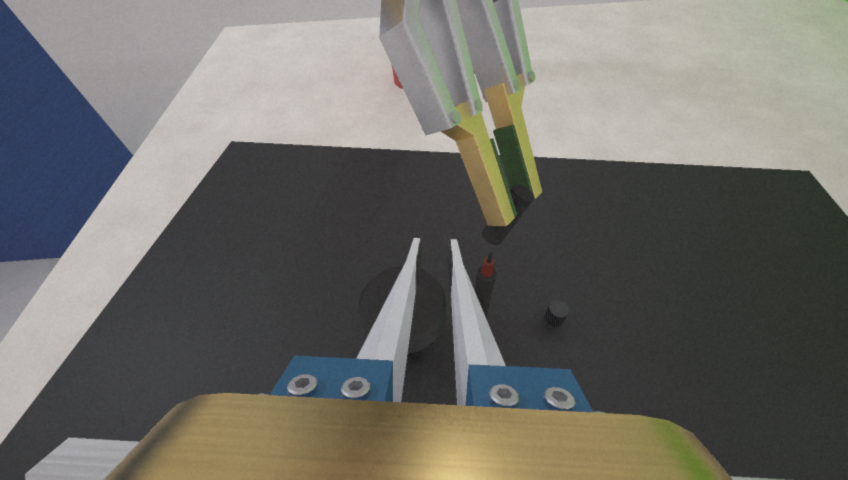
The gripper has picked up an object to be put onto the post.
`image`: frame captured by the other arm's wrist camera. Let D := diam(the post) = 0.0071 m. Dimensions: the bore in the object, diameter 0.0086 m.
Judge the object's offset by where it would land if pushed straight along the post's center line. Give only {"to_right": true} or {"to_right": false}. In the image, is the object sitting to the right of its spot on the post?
{"to_right": false}

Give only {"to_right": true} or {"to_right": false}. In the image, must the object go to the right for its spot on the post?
{"to_right": true}

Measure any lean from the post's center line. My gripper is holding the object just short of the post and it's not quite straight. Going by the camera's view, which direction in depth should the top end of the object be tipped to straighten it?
Toward the camera

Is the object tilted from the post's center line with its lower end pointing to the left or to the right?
Left

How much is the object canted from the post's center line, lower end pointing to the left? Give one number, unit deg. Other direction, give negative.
20
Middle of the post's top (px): (490, 253)
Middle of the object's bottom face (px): (491, 237)
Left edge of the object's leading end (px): (481, 232)
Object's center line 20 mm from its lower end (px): (510, 211)
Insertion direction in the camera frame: [0.03, 0.62, 0.78]
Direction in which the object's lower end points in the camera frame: [-0.35, 0.67, 0.66]
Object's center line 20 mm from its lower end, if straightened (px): (496, 212)
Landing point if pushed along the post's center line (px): (488, 252)
